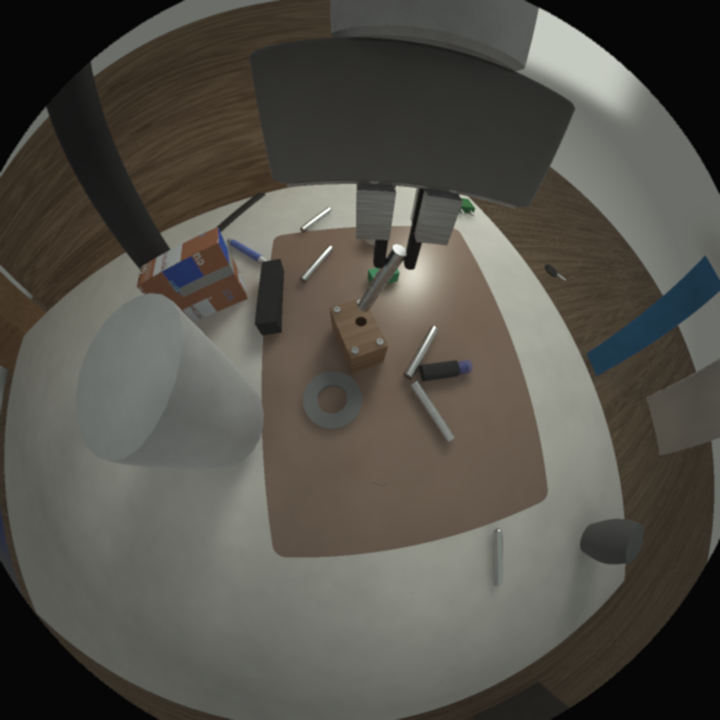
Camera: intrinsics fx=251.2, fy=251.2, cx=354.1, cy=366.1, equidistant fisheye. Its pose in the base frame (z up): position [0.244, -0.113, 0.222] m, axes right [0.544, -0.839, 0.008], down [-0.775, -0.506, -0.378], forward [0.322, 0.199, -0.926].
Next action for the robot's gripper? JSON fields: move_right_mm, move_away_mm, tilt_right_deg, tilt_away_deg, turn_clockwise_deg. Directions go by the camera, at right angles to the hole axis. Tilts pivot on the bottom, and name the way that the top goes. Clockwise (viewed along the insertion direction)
{"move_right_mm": -1.5, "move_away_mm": 3.7, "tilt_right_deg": -18, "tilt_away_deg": -2, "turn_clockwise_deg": 0}
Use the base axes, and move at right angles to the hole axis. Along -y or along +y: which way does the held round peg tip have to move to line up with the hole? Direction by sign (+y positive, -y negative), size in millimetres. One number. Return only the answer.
3.2
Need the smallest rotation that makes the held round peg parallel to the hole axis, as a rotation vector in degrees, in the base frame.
[-15, -10, 0]
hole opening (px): (360, 321)
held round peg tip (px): (363, 306)
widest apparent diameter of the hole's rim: 12 px
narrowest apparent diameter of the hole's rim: 10 px
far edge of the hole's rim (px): (361, 316)
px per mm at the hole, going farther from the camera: 1.0
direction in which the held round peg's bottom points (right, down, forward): [-0.32, 0.37, 0.87]
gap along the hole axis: 27.1 mm
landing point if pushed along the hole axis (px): (362, 325)
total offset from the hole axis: 4.0 mm
